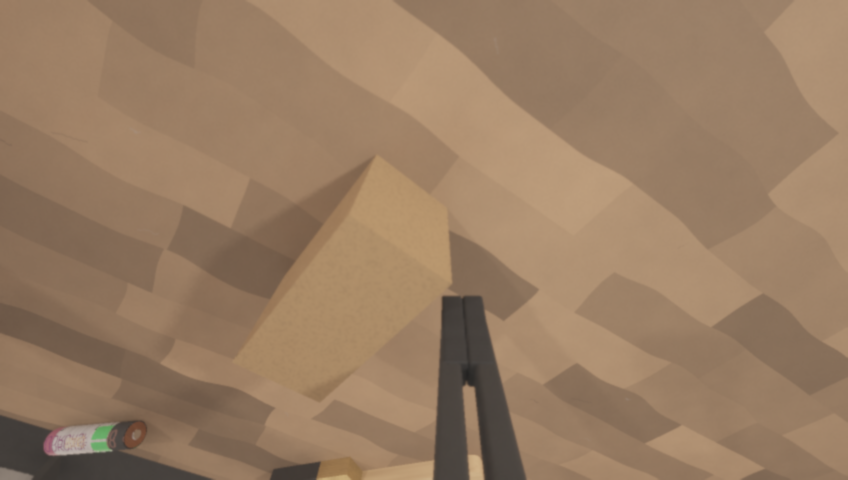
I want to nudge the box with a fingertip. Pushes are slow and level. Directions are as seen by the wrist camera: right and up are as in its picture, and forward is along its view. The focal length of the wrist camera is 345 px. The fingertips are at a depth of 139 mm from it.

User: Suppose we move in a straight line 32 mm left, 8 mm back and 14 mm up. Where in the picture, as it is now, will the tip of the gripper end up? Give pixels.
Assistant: [380, 274]

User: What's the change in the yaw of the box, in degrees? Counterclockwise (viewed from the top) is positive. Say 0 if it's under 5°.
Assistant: 24

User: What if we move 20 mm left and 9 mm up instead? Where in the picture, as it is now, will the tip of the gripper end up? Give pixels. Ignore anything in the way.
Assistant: [410, 283]
